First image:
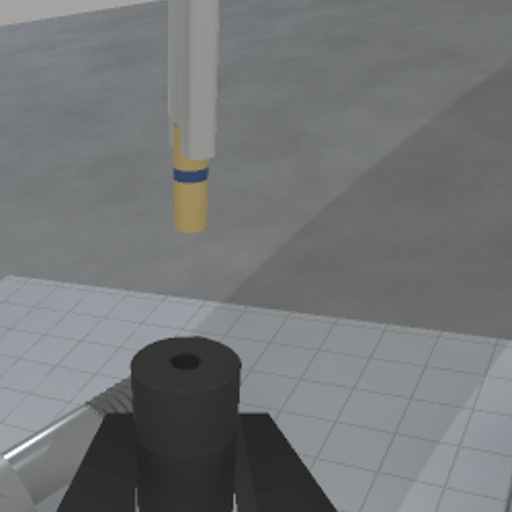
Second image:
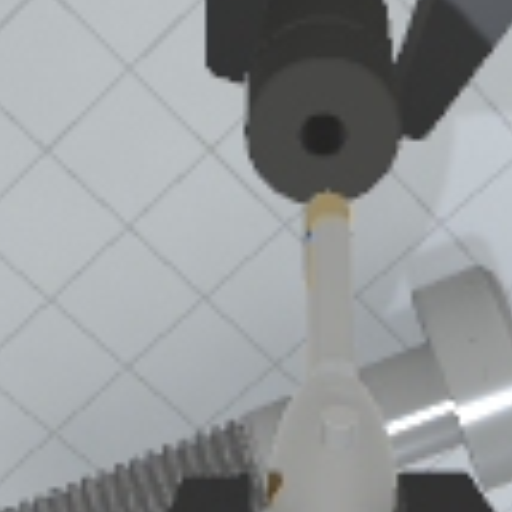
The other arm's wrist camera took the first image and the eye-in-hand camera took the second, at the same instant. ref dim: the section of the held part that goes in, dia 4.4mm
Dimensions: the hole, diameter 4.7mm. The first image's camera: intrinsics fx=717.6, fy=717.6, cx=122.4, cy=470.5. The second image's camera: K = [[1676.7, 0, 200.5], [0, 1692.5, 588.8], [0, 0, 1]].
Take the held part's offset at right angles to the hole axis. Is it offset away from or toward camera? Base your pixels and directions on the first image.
Toward
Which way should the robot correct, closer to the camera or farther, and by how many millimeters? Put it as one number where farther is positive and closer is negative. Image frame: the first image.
+2 mm
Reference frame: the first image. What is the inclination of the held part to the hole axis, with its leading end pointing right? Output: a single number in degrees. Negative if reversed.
0
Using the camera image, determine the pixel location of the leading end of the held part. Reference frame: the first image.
(190, 226)
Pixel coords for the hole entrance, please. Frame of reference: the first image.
(185, 361)
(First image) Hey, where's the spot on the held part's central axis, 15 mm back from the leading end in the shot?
(191, 103)
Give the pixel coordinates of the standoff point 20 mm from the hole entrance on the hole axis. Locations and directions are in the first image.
(185, 232)
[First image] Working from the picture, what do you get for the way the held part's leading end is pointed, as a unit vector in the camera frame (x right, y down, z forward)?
[0.05, 0.79, 0.61]
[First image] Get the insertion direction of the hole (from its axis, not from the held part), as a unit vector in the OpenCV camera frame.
[0.05, 0.78, 0.62]
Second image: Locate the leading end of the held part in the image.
(326, 211)
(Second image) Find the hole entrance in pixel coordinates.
(323, 135)
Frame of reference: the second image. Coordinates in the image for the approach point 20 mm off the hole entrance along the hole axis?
(326, 220)
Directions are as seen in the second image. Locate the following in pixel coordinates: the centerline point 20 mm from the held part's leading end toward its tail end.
(329, 316)
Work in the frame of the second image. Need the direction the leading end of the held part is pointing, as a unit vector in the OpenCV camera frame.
[0.05, -0.63, 0.77]
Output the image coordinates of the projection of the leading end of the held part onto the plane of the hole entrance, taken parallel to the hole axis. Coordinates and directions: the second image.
(323, 120)
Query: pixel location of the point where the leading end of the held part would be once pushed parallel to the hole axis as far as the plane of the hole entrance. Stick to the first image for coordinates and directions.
(189, 366)
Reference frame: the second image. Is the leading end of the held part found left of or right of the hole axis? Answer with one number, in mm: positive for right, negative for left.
0
